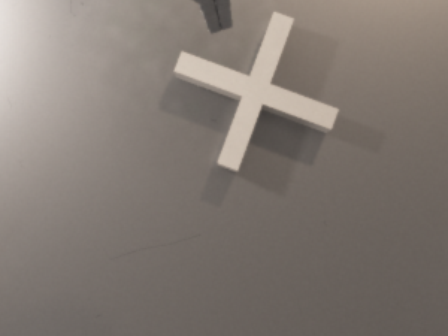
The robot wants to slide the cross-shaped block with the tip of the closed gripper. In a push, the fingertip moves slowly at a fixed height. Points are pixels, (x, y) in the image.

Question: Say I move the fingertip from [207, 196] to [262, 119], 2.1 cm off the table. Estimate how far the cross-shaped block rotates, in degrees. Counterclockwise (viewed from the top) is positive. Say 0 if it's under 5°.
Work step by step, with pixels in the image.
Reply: In the image, it goes mostly up.
The center of mass is at [255, 92].
The push's line passes right of the center of mass.
Pushing up, right of the center of mass, turns it counterclockwise.
Answer: 13
